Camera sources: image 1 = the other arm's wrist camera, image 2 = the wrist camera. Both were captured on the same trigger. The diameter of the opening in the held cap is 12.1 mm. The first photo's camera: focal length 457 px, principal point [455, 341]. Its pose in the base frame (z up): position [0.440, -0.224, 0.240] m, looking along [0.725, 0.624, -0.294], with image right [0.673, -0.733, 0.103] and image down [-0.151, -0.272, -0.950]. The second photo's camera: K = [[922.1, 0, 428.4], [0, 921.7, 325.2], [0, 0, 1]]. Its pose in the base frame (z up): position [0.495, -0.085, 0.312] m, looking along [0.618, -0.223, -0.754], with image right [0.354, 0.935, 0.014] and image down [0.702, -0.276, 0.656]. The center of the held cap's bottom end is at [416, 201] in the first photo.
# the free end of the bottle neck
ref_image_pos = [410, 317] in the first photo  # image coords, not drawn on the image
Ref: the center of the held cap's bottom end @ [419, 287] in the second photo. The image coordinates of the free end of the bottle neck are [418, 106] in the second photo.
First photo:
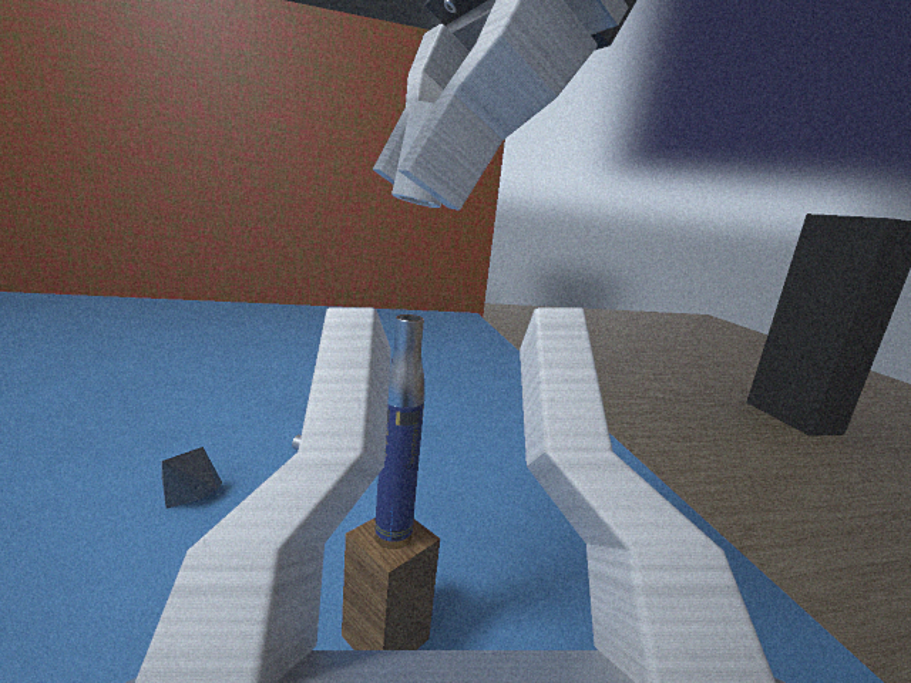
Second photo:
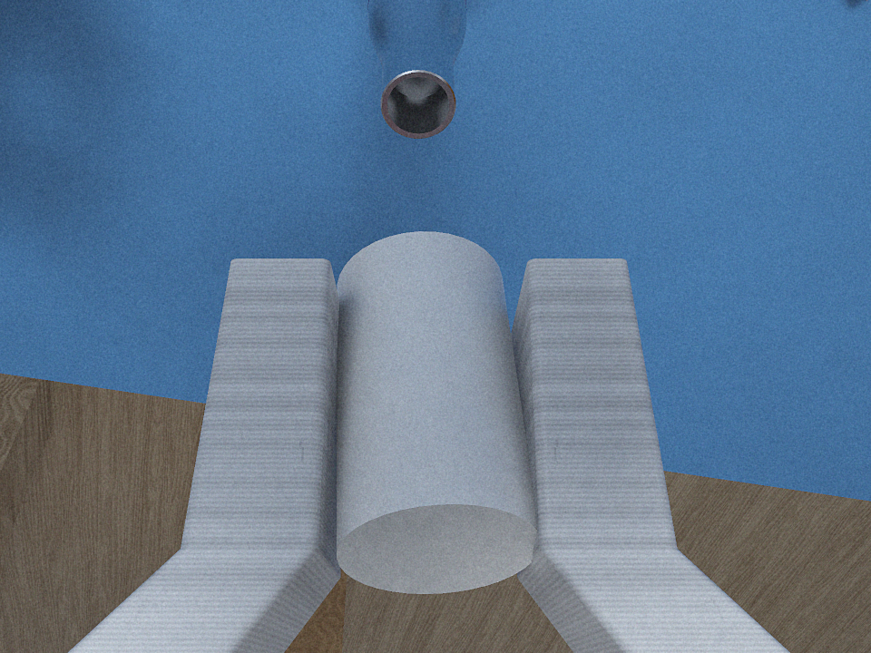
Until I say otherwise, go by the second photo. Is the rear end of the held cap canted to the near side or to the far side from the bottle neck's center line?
far side
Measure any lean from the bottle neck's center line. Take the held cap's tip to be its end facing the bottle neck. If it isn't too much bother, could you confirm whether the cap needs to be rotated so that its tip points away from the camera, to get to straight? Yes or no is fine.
Yes
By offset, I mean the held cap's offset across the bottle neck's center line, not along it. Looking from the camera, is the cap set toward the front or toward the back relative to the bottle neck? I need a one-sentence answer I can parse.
It is set toward the front.
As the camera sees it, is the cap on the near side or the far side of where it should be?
the near side
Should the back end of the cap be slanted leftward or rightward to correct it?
It should be slanted leftward.
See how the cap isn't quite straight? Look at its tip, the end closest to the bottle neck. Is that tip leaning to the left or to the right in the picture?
Left
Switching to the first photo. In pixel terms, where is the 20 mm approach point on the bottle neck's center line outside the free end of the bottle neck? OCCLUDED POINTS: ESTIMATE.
[414, 262]
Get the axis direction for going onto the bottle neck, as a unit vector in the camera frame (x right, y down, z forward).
[-0.10, 0.95, 0.29]
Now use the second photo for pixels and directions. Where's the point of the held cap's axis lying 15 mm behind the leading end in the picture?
[428, 411]
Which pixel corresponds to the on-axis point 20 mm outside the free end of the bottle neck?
[419, 186]
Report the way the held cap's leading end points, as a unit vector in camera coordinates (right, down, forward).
[-0.06, -0.78, 0.62]
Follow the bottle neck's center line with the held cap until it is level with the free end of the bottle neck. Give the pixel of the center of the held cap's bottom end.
[417, 98]
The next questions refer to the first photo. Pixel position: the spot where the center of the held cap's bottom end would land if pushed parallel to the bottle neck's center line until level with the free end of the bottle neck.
[407, 317]
